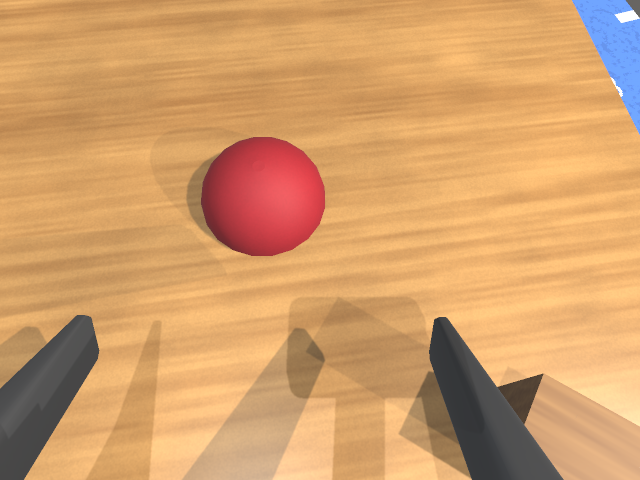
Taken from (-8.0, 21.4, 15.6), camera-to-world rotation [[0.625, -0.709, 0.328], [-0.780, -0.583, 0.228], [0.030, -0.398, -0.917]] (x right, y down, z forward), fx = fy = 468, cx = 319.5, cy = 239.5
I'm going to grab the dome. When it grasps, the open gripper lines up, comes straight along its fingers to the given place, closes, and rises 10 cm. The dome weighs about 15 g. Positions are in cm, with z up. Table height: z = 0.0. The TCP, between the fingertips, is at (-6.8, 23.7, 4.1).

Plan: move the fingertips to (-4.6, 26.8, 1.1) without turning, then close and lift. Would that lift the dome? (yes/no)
no
